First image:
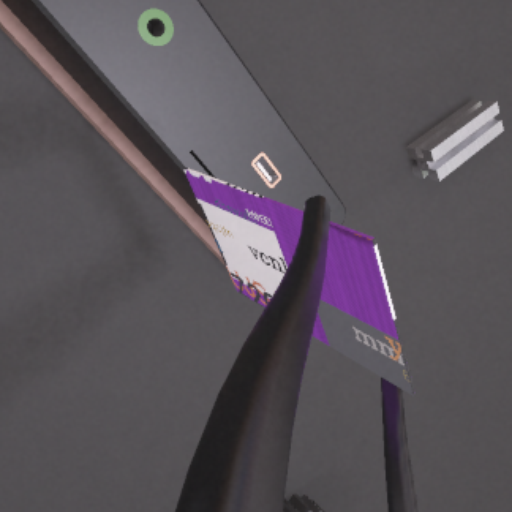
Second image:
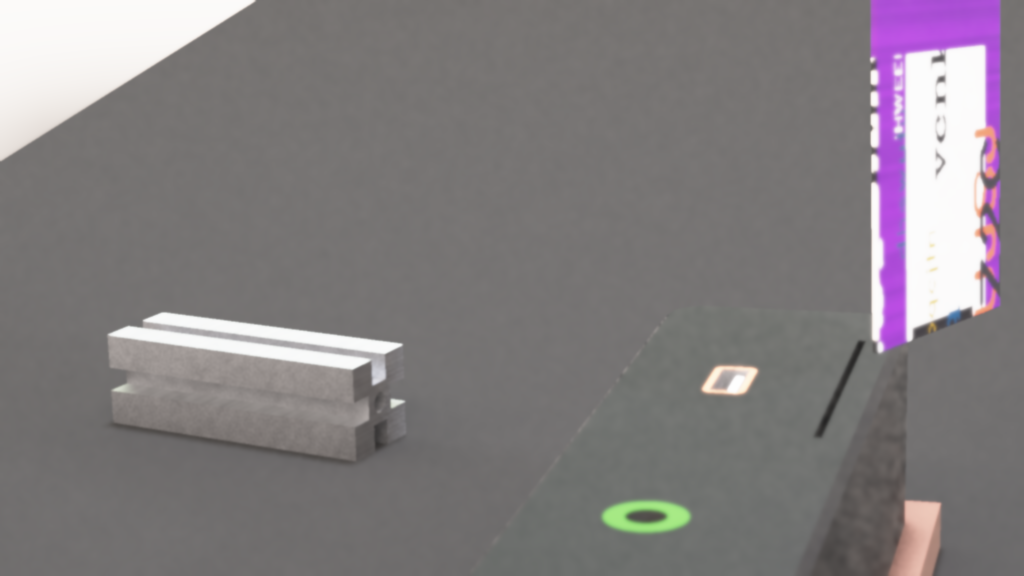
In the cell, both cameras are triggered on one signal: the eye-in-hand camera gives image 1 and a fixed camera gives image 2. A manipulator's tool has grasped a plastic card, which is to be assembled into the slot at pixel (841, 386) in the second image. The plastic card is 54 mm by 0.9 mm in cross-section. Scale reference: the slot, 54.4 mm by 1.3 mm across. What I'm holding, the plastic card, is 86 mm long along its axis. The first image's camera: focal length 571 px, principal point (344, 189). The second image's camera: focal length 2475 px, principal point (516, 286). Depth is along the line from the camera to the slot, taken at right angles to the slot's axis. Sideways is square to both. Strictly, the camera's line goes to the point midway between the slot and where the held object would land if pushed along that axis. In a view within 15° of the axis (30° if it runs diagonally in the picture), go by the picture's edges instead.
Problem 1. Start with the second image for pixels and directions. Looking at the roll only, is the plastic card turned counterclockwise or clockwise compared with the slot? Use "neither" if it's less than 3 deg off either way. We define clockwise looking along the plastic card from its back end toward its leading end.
Clockwise
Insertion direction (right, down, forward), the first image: [-0.62, -0.15, 0.77]
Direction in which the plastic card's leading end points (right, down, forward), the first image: [-0.69, -0.21, 0.69]
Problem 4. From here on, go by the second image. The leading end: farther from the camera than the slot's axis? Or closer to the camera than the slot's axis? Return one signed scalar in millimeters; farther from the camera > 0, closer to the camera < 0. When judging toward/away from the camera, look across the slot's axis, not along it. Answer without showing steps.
-5.8
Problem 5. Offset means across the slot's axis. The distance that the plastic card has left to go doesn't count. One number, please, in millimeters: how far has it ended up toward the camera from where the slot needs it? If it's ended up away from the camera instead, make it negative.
+5.8 mm
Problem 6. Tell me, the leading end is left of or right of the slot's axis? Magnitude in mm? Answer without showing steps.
Right, 15.5 mm
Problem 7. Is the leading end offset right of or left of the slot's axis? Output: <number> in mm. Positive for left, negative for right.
-15.5
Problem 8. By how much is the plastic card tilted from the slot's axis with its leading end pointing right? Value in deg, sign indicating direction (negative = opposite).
1
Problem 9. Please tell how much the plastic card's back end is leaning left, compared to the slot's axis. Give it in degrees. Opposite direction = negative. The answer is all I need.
1
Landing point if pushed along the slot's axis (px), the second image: (938, 398)
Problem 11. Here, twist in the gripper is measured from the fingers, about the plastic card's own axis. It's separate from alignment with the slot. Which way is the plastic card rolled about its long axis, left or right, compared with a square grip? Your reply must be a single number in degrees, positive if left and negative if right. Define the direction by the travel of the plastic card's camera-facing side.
2
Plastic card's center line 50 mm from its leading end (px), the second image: (939, 9)
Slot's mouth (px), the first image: (235, 203)
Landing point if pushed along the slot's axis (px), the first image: (198, 226)
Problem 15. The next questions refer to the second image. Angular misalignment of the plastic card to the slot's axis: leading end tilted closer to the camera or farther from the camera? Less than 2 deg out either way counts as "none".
Closer
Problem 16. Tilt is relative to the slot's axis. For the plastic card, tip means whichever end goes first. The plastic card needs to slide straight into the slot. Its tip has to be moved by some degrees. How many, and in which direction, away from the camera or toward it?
7 degrees, away from the camera.
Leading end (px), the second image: (940, 328)
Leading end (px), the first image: (212, 233)
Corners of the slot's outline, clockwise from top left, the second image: (857, 342), (865, 342), (822, 435), (814, 435)
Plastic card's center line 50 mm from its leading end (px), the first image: (303, 278)
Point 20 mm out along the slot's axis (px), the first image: (261, 212)
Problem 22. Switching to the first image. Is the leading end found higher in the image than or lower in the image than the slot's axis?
Lower
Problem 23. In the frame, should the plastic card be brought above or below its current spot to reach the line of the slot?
Above
